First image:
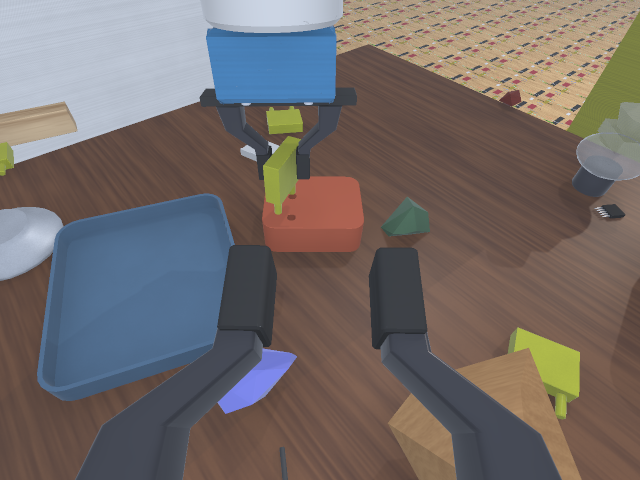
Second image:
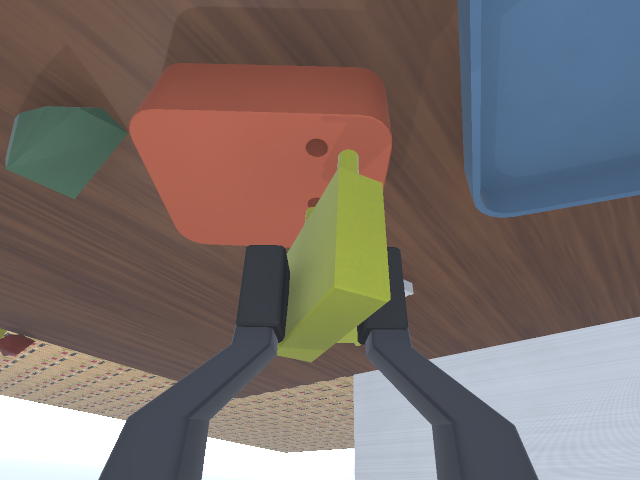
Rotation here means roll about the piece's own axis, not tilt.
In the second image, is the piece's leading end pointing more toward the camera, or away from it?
Away

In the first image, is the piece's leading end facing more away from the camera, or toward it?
Away

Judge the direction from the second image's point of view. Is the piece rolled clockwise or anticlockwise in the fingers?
Clockwise
